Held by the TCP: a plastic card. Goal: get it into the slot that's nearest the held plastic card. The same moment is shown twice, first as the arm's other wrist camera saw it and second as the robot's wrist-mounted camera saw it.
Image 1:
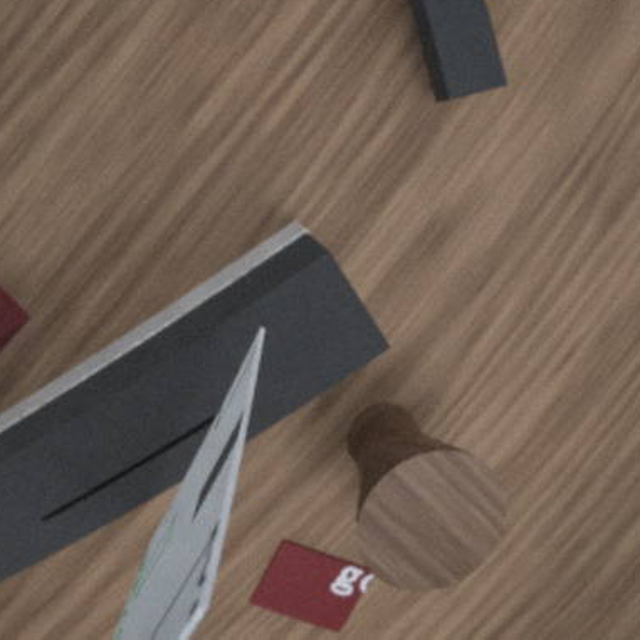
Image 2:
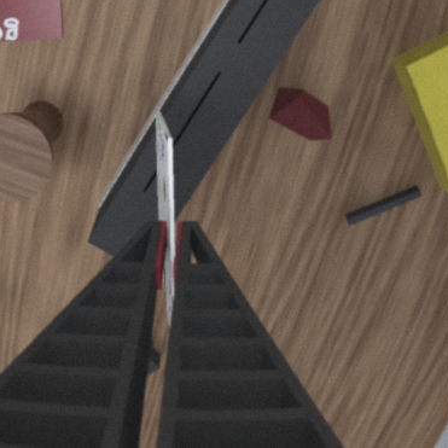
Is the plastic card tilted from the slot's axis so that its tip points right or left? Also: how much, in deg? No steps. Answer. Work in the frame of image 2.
Left, 4°

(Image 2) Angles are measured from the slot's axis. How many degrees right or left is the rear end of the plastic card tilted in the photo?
4° right.

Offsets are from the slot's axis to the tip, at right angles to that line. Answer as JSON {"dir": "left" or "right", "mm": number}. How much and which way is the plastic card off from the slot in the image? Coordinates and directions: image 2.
{"dir": "left", "mm": 6.5}

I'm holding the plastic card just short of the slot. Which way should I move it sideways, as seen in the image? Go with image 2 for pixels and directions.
Right.

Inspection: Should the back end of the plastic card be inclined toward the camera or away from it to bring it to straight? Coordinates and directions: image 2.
The back end should be inclined 8° away from the camera.

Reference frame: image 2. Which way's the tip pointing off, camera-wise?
Away from the camera.

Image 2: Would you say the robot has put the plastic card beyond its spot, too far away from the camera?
Yes

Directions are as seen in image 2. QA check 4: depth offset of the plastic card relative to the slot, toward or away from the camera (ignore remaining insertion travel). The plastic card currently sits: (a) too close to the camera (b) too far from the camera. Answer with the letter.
b

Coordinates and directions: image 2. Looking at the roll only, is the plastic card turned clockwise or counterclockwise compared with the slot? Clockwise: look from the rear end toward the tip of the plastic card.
Counterclockwise

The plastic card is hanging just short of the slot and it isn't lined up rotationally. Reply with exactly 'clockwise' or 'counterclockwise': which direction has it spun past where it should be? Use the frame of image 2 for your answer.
counterclockwise

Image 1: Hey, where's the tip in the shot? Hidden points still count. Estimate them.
[204, 445]

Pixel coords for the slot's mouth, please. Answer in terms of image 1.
[142, 462]

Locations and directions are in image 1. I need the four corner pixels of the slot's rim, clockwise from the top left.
[44, 516], [243, 396], [246, 401], [47, 520]

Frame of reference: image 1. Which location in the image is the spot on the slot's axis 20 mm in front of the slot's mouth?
[135, 499]

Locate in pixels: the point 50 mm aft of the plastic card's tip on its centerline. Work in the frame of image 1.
[157, 591]

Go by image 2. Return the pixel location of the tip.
[158, 183]

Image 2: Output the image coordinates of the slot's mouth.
[181, 133]

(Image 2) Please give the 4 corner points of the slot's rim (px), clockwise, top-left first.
[217, 73], [219, 75], [146, 190], [144, 188]

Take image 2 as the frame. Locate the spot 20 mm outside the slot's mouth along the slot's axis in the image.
[180, 148]

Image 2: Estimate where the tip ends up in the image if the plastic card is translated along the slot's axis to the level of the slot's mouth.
[160, 169]

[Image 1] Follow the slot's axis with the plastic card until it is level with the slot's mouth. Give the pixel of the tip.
[203, 420]
